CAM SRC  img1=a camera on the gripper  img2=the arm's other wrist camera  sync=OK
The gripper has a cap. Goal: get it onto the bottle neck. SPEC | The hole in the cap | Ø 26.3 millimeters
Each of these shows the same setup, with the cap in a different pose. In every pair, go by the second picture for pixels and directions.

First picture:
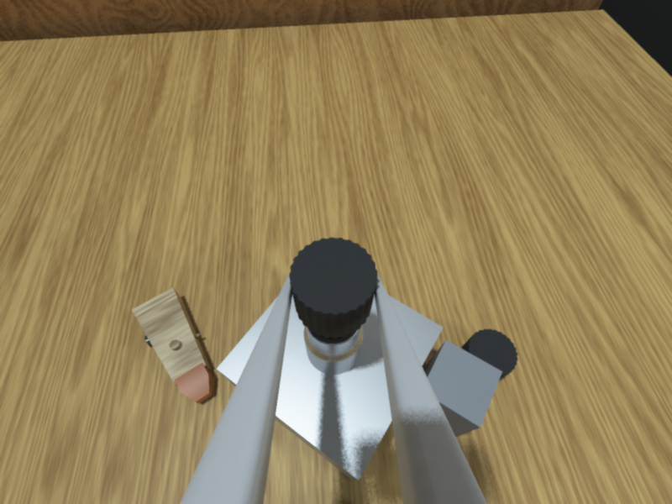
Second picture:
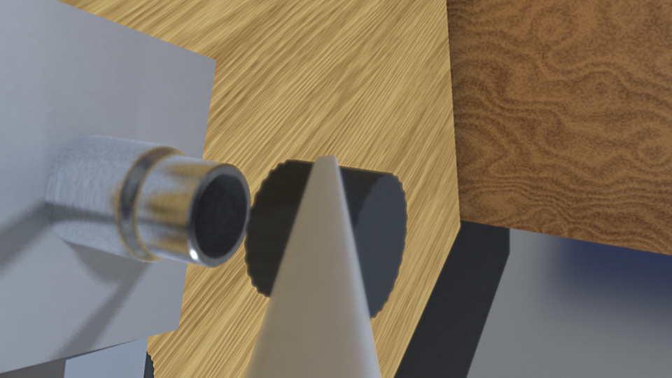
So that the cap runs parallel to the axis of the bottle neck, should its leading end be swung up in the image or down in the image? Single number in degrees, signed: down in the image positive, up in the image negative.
0.0
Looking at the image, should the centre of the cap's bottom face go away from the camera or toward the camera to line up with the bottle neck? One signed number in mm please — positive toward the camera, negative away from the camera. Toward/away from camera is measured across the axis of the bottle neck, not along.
0.0
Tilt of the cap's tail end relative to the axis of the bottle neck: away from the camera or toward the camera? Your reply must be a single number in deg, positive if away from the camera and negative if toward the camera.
0.0
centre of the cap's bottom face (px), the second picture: (284, 228)
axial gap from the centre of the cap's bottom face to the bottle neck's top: 17.4 mm

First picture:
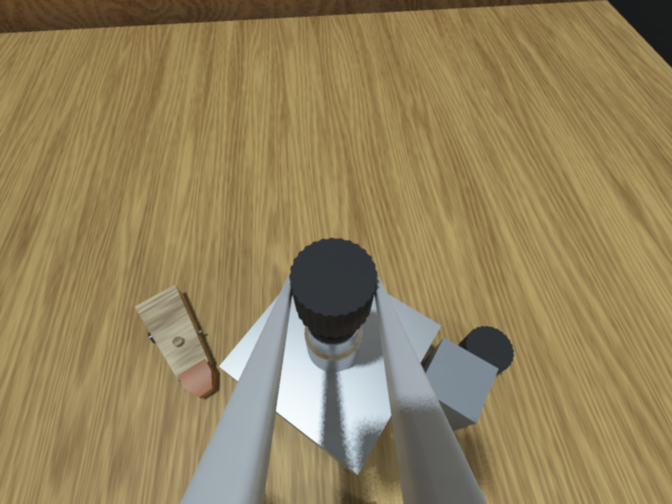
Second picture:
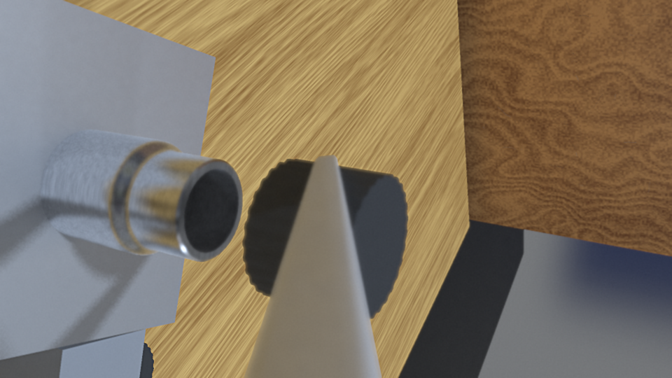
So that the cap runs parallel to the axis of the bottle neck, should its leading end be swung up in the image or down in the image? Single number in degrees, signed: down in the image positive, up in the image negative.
0.1
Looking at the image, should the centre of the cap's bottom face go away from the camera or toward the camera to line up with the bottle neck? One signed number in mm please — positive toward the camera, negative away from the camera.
-0.2
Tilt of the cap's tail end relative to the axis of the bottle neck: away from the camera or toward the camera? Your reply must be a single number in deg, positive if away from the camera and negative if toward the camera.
-0.2
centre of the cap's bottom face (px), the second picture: (284, 227)
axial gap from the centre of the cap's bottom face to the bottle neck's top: 20.9 mm

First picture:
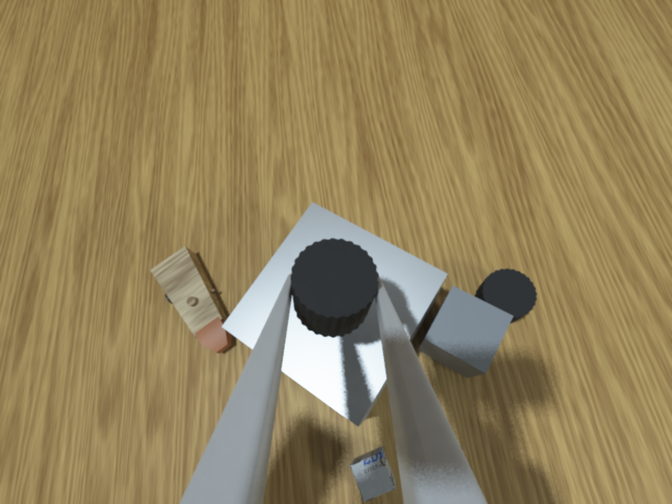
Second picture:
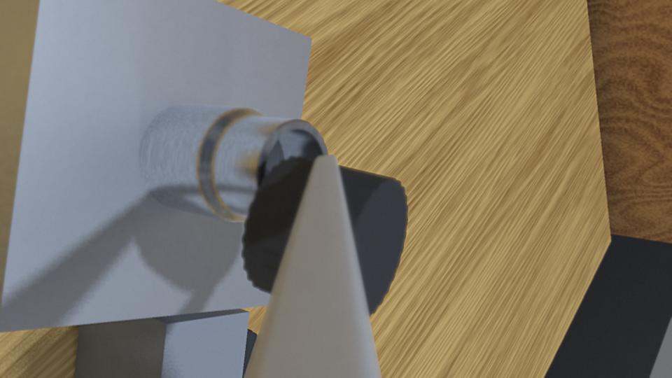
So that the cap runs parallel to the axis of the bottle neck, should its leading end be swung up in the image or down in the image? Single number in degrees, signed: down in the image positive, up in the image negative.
4.7
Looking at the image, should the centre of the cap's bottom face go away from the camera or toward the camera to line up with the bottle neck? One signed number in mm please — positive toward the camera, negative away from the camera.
-5.6
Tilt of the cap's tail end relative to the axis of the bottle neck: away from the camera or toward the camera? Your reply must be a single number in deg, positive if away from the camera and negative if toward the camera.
13.0
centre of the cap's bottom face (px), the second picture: (283, 223)
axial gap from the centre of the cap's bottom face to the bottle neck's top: 4.0 mm

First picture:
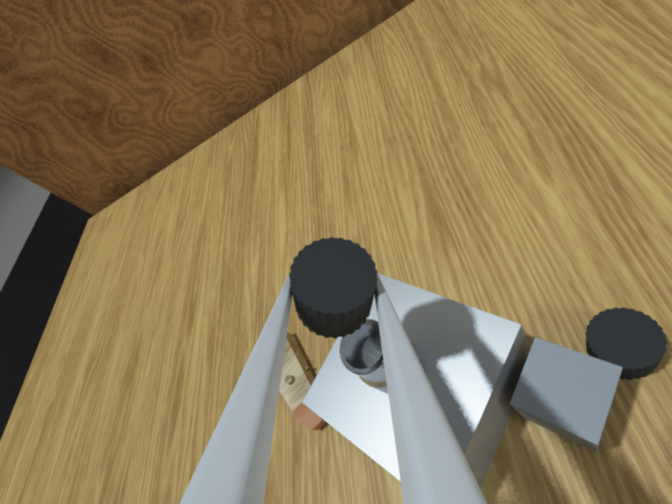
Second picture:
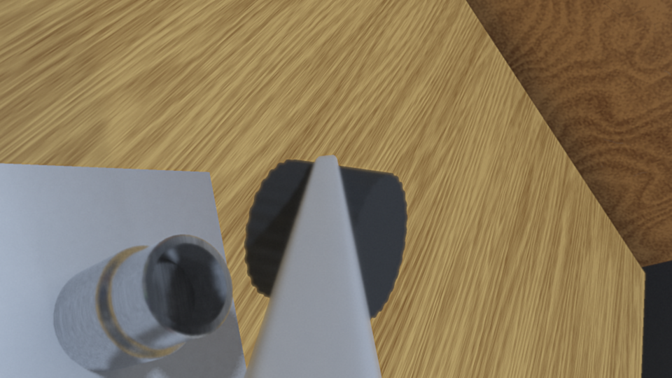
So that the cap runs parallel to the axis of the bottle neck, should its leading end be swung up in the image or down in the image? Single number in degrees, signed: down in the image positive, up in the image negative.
28.9
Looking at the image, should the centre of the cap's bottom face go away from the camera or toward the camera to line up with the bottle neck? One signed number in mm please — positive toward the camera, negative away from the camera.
10.7
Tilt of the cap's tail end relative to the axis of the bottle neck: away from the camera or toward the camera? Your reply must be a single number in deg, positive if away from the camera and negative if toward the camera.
11.8
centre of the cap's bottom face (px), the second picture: (284, 228)
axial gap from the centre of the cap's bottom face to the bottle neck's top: 26.1 mm

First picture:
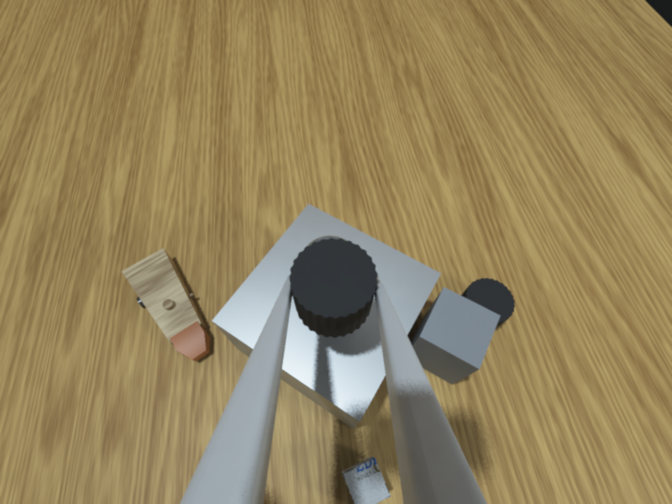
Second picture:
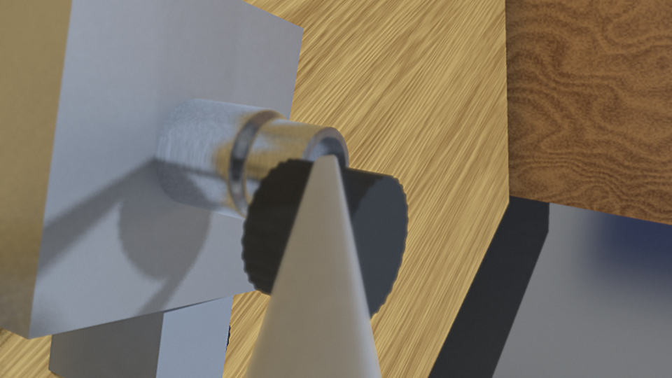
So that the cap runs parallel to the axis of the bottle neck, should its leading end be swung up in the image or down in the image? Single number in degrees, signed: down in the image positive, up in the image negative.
0.0
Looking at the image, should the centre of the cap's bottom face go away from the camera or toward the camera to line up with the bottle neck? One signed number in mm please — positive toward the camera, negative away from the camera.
-14.2
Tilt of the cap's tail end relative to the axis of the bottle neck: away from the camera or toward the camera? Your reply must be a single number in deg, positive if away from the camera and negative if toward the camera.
0.0
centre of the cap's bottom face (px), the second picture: (284, 226)
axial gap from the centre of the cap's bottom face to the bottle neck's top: 0.1 mm

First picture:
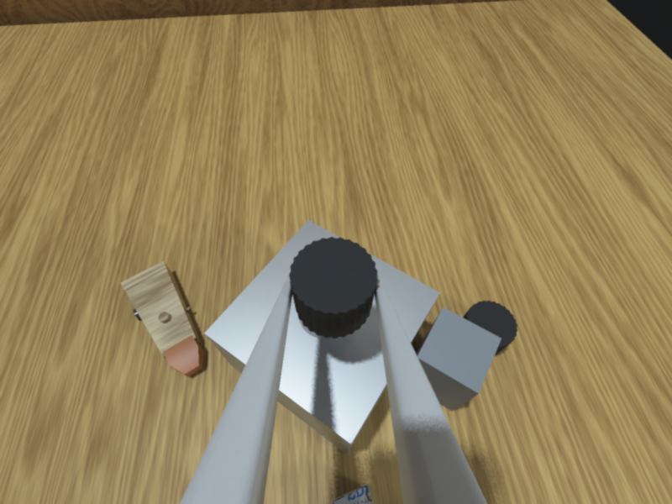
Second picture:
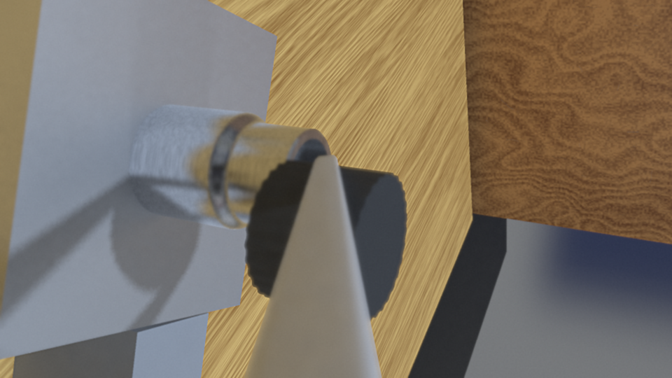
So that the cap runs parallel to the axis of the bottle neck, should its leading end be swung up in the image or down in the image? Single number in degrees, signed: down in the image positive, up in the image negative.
0.0
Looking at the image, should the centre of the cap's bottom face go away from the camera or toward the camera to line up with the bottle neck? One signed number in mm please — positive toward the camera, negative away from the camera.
-8.9
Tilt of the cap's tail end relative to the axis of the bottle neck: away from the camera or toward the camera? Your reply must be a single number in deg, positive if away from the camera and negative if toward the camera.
0.0
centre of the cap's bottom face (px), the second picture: (284, 228)
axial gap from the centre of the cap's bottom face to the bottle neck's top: 0.1 mm
